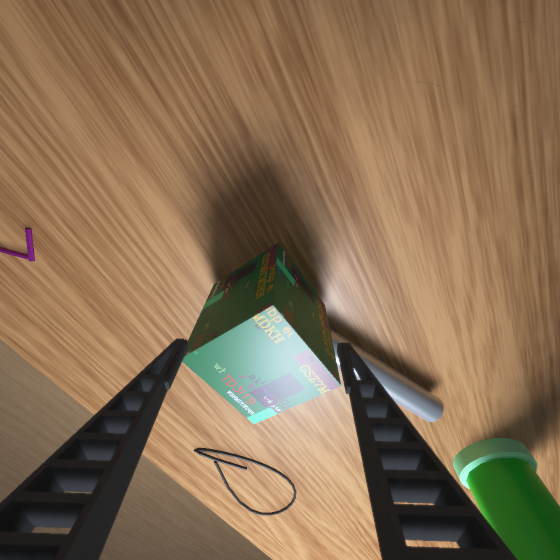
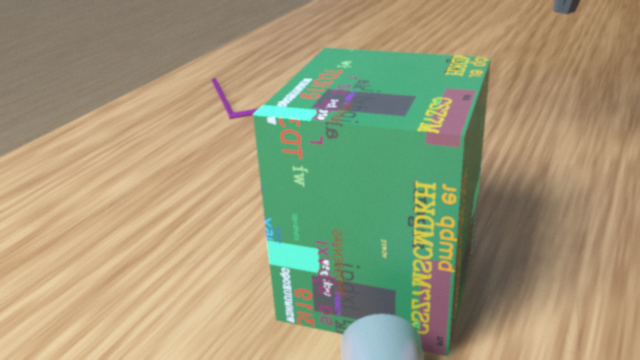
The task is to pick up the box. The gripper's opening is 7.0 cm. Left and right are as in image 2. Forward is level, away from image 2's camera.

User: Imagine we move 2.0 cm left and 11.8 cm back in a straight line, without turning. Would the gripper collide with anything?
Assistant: No
